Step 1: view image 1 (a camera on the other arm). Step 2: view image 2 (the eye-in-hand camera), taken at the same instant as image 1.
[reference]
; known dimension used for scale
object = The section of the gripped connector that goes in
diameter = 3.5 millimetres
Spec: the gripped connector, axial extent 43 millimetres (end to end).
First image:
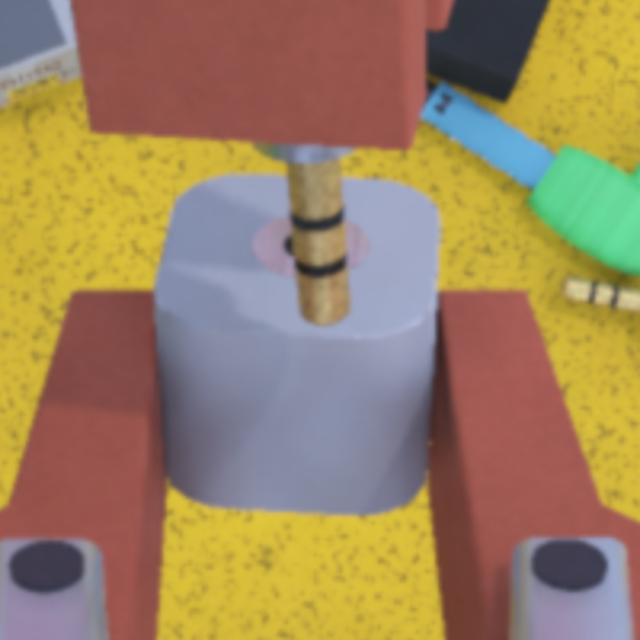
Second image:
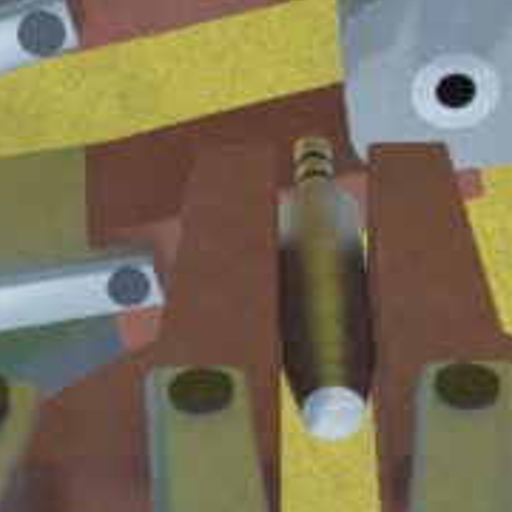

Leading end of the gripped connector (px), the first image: [325, 315]
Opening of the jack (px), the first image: [311, 245]
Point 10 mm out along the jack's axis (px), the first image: [311, 129]
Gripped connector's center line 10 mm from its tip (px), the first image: [314, 187]
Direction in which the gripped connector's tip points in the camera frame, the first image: [0.08, 0.81, 0.59]
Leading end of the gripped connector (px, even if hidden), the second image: [312, 147]
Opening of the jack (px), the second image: [455, 90]
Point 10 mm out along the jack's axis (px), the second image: [463, 145]
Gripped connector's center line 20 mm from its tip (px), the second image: [320, 254]
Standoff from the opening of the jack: 4.3 mm
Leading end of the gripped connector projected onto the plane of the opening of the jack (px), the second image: [311, 124]
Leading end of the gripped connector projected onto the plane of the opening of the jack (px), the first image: [325, 366]

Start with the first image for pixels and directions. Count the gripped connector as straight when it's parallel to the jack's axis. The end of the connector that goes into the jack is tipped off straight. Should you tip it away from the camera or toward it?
away

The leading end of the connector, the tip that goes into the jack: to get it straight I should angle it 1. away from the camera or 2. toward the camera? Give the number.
1

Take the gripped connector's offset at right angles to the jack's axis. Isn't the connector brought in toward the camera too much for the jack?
Yes

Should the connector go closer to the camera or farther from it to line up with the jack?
Farther

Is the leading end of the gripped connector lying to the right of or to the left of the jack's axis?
Right

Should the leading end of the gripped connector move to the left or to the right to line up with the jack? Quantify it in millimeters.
1.0 mm left

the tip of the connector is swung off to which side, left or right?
right

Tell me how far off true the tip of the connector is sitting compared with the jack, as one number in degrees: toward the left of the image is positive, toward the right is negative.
-4.2°

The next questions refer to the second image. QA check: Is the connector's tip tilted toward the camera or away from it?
The tip is tilted 4.4° away from the camera.

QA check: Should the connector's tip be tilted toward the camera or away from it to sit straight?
The tip should be tilted 4.4° toward the camera.
